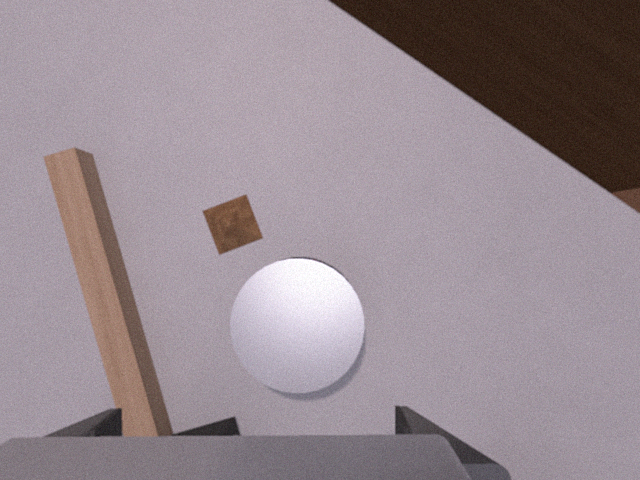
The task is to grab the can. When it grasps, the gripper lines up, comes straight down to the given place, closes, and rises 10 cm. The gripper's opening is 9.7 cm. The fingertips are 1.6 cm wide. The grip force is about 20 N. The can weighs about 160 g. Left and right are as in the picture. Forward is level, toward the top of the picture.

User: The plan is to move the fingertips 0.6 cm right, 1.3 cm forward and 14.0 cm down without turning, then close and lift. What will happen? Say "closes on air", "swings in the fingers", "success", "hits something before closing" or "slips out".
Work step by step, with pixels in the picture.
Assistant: Open fingertips: (228, 320) and (369, 319)
Their height above the table: 1.1 cm
Way in: clear.
The fingers overlap it by 2.4 cm from their tips.
Width at the pads: 8.4 cm
Once gripped, the pads press on it head-on.
Weight: about 160 g
Center of mass: (298, 320), 0.1 cm horizontally from the middle of where it's gripped
The pads can hold that.
Answer: success

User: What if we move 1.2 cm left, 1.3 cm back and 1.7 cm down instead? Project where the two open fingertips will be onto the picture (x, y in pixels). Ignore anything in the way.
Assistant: (114, 442) and (358, 440)

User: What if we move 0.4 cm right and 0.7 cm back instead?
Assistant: (133, 450) and (406, 448)
